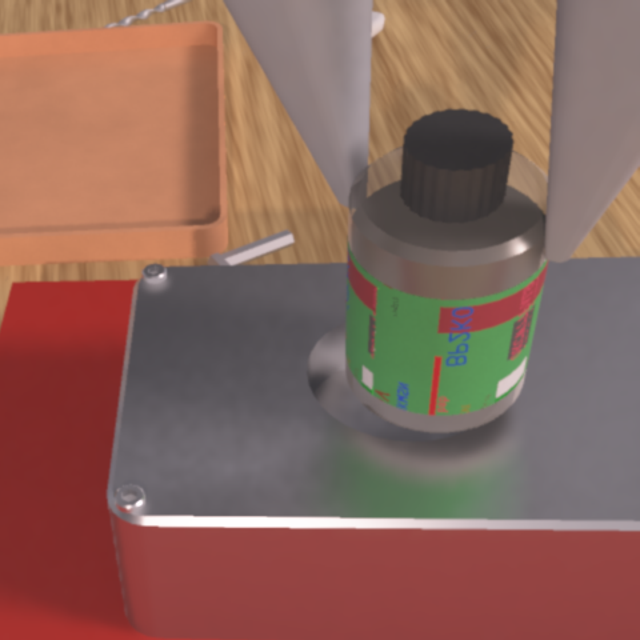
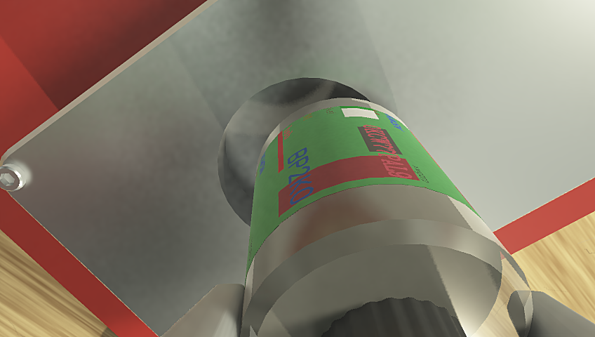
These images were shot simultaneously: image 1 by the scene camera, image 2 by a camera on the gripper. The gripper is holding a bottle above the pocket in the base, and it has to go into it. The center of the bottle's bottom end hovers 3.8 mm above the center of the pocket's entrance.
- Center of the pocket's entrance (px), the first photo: x=403, y=372
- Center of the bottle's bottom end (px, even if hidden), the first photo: x=432, y=372
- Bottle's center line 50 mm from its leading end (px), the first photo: x=451, y=196
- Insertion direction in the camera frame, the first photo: [0.09, 0.71, 0.70]
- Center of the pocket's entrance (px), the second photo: x=307, y=167
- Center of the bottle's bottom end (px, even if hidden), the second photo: x=337, y=174
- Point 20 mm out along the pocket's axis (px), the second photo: x=313, y=203
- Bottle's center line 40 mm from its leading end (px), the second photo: x=371, y=291
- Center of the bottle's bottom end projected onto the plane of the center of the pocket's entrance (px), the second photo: x=335, y=168
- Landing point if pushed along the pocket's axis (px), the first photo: x=430, y=384
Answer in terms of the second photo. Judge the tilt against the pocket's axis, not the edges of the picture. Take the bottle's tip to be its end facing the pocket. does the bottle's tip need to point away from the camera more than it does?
yes
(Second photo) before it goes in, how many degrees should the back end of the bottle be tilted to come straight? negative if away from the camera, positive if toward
+4.7°
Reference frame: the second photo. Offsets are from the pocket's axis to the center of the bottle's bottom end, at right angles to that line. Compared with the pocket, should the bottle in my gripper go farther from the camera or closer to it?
It should go closer to the camera.
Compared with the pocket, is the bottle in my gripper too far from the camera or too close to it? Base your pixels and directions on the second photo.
It's too far from the camera.
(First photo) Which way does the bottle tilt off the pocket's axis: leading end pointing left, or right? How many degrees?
Right, 1.6°
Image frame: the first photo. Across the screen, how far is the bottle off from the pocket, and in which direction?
6 mm to the right
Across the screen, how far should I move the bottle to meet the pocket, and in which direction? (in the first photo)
6 mm to the left
